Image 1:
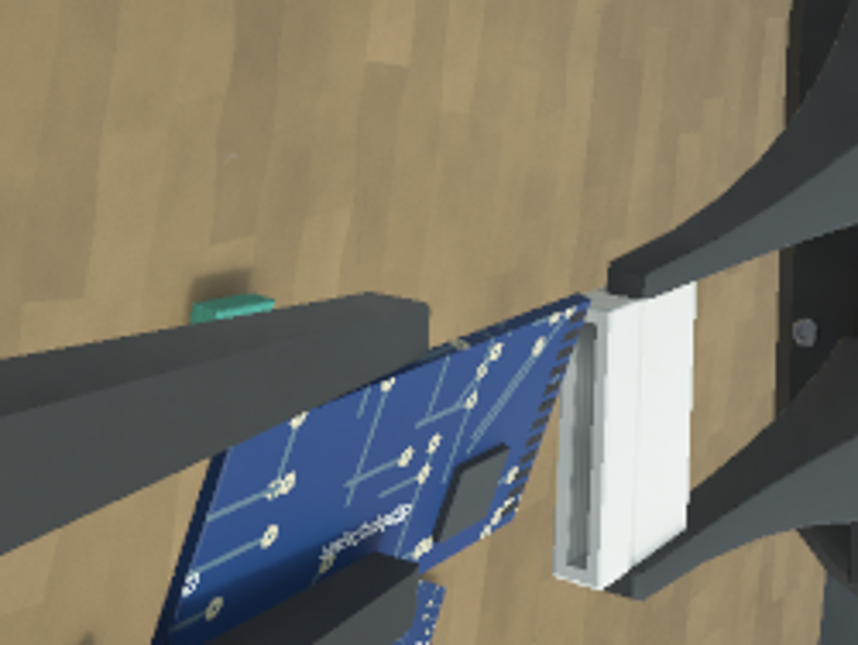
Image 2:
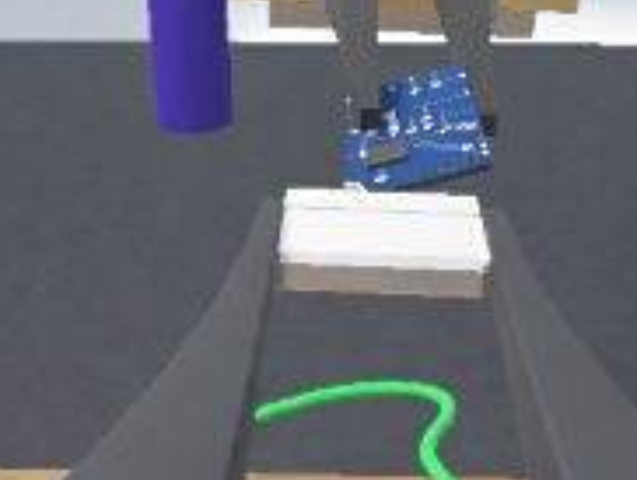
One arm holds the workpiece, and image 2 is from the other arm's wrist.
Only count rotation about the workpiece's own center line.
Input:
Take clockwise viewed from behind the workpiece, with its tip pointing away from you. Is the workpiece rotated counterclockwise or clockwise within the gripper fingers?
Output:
clockwise

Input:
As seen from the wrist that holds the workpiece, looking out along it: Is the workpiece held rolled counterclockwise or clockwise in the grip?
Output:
clockwise

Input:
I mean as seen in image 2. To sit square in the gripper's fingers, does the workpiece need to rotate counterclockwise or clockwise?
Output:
clockwise

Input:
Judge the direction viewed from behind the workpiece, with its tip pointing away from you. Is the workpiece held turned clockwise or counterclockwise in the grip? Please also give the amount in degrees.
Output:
clockwise, 18°
